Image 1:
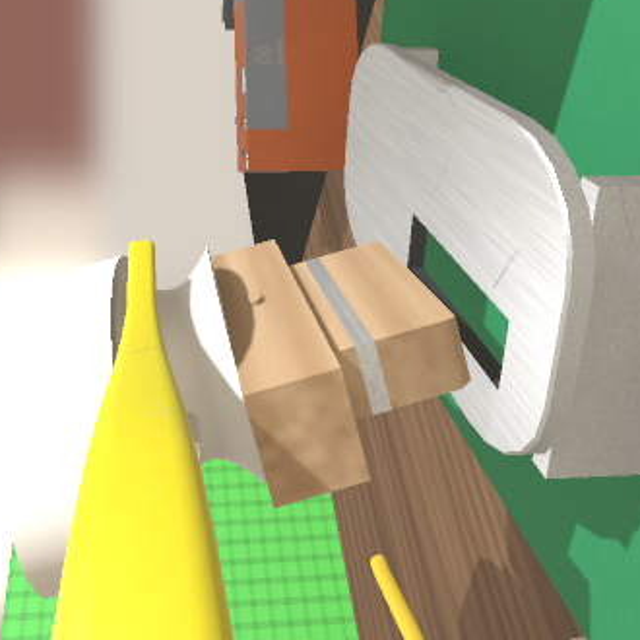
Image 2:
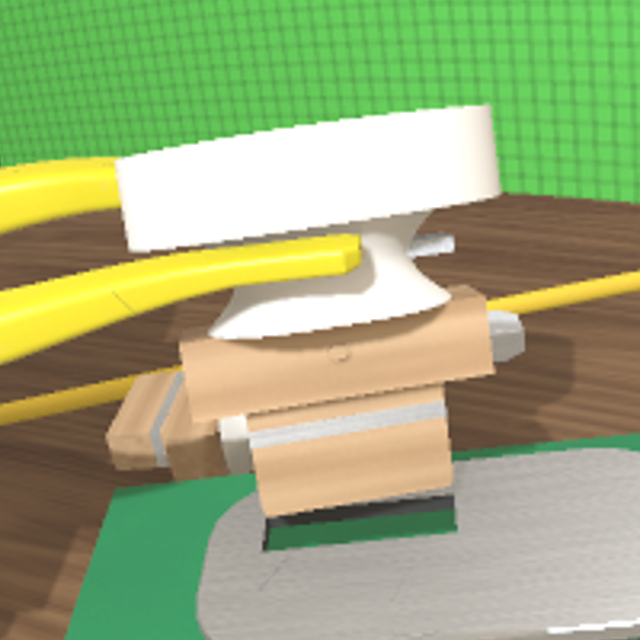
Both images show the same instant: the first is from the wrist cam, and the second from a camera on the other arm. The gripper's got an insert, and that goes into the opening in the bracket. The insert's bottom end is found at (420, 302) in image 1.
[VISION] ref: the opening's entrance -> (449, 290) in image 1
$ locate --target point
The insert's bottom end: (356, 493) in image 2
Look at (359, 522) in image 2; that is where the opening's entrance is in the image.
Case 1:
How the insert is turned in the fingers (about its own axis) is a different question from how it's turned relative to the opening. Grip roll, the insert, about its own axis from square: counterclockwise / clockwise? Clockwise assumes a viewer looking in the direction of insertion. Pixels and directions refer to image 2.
Counterclockwise
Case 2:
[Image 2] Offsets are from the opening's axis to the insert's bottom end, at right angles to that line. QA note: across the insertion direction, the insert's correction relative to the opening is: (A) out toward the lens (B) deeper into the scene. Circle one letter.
A
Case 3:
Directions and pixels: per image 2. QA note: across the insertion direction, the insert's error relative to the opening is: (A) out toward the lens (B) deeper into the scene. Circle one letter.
B
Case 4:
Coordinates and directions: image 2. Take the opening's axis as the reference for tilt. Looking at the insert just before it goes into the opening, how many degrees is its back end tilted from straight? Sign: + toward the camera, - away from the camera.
-15.8°
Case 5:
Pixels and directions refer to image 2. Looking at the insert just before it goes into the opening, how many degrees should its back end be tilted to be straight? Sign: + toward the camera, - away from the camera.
+15.8°
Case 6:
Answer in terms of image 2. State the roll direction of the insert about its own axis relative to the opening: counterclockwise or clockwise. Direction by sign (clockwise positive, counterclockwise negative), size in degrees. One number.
-9.4
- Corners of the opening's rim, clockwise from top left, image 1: (413, 213), (509, 320), (498, 390), (407, 267)
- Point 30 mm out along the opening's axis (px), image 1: (259, 294)
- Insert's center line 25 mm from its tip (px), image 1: (267, 346)
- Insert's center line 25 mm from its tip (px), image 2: (333, 342)
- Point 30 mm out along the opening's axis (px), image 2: (331, 360)
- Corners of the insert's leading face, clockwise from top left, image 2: (267, 499), (439, 470), (449, 486), (268, 517)
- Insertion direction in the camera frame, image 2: [0.11, 0.80, 0.59]
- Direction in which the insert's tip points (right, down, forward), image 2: [0.13, 0.93, 0.34]
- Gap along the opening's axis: 0.45 cm
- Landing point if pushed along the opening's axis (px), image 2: (360, 515)
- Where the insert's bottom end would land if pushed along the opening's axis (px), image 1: (448, 301)
